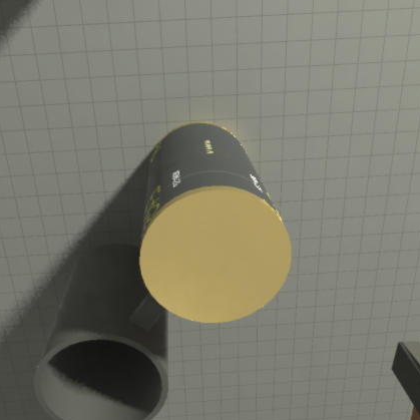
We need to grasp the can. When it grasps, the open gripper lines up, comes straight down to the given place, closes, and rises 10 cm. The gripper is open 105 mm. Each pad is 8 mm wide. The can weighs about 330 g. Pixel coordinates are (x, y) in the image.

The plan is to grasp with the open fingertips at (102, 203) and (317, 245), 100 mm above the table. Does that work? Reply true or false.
true
